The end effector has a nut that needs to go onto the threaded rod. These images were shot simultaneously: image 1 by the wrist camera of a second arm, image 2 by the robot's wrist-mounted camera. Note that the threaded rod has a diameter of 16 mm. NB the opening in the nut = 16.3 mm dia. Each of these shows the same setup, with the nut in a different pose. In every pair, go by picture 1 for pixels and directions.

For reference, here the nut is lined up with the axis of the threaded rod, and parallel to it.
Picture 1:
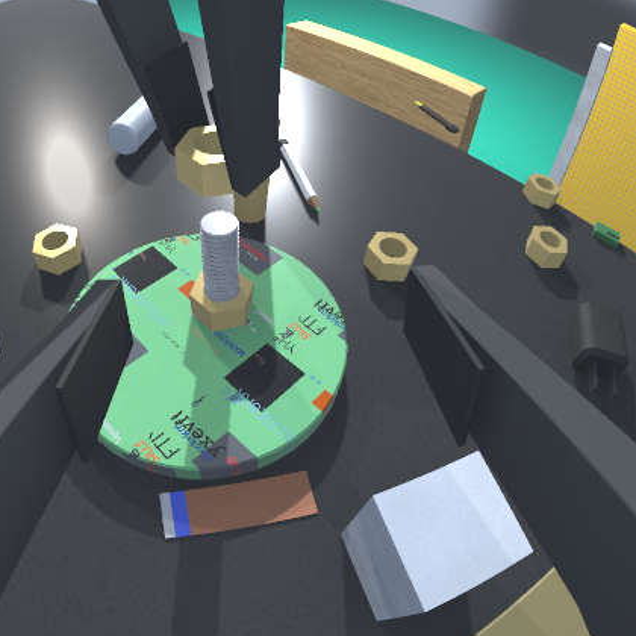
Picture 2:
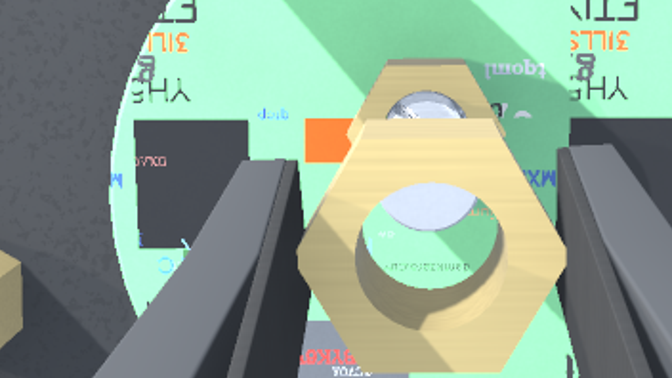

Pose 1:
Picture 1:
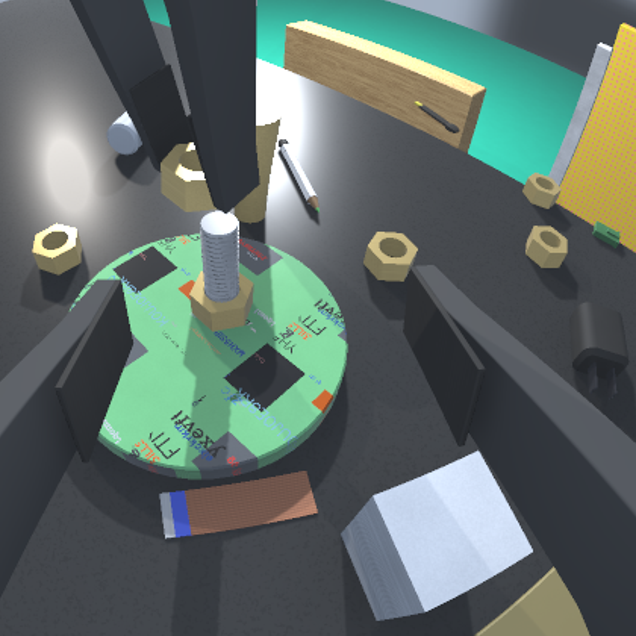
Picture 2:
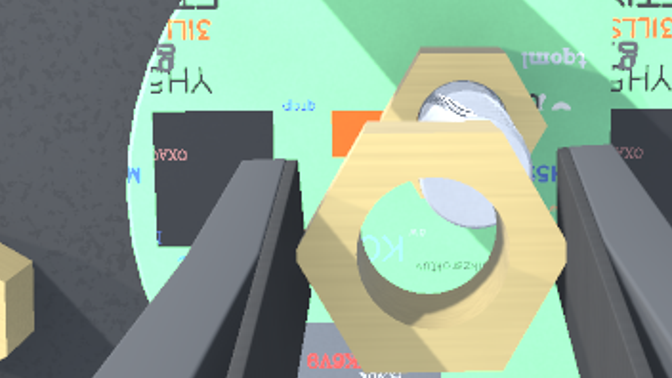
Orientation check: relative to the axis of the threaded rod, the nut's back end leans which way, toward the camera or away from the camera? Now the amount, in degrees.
away, 1.2°
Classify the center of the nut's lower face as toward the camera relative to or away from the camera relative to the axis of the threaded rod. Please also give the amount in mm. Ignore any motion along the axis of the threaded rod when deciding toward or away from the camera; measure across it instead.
away, 3 mm
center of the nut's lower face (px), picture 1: (200, 190)
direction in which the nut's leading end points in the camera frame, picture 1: [-0.10, 0.75, 0.65]

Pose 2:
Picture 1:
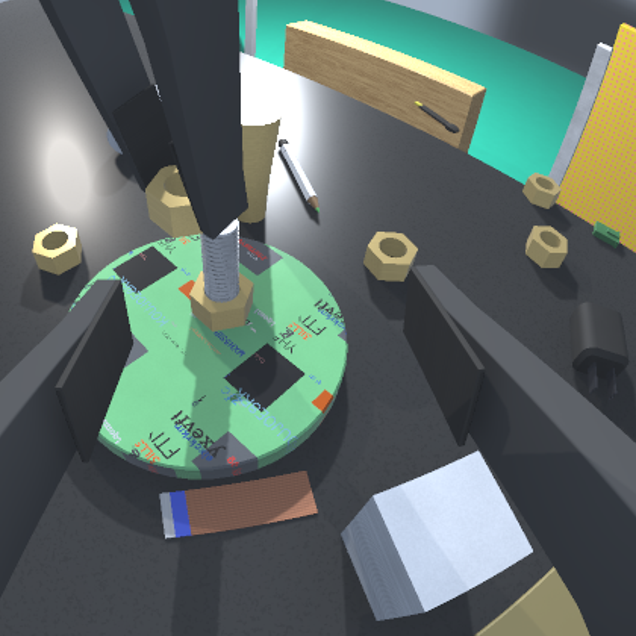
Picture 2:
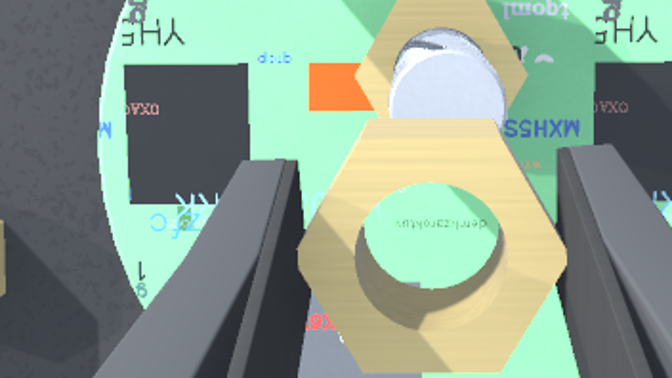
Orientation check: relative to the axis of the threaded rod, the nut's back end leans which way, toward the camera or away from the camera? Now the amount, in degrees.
away, 0.6°
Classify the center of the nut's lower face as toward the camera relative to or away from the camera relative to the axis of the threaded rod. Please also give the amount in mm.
toward, 6 mm
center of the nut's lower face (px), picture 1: (189, 213)
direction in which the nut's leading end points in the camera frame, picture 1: [-0.03, 0.75, 0.67]

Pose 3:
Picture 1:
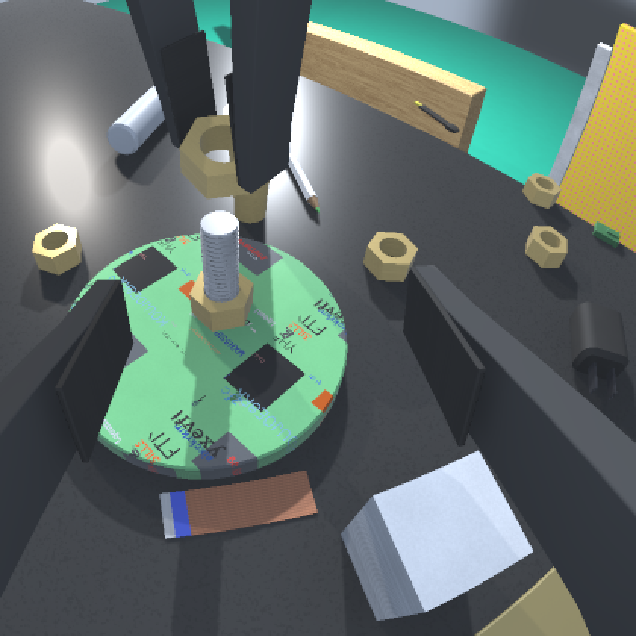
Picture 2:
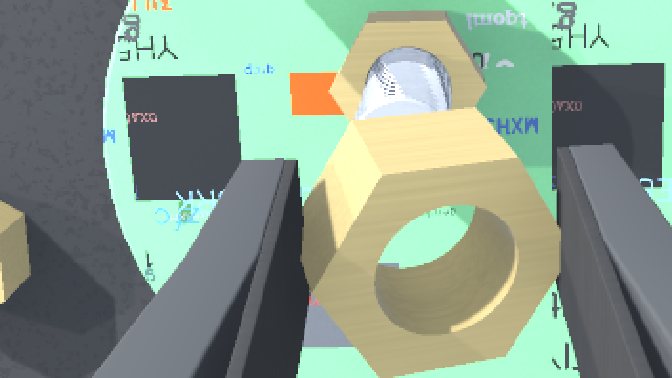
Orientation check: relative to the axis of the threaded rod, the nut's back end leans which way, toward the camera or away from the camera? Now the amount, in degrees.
toward, 20.0°
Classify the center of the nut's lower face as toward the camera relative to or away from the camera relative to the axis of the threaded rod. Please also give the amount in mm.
toward, 1 mm
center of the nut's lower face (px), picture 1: (222, 167)
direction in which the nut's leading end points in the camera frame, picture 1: [-0.12, 0.47, 0.88]

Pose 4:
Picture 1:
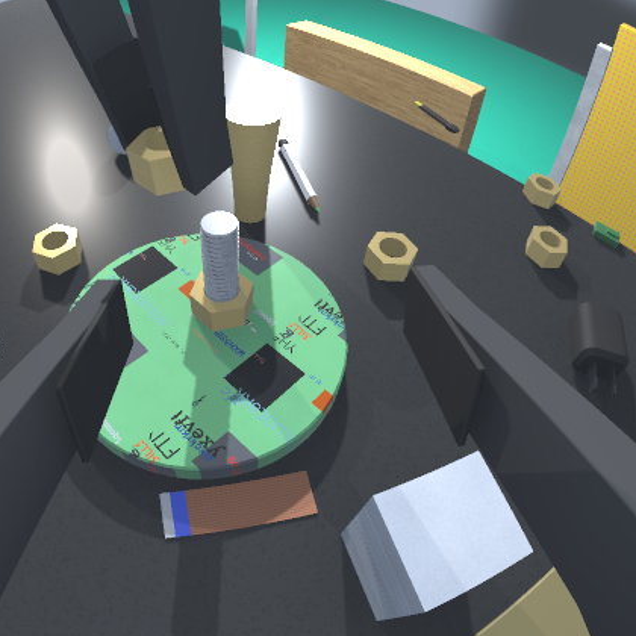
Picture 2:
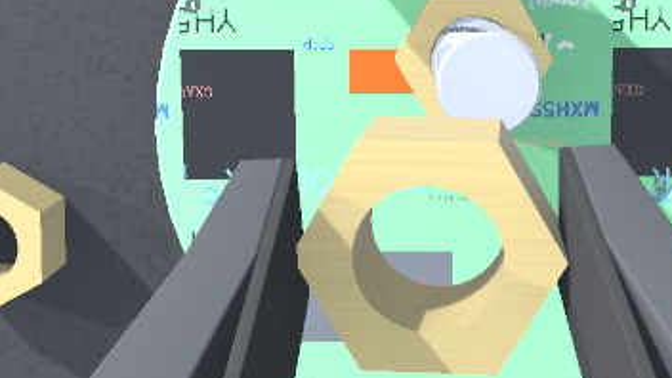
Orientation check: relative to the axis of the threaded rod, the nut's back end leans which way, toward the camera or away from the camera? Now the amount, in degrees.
away, 3.7°
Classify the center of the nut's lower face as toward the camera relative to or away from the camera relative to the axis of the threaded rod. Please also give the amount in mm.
toward, 2 mm
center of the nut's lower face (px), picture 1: (174, 173)
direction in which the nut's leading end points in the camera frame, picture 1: [0.06, 0.77, 0.63]
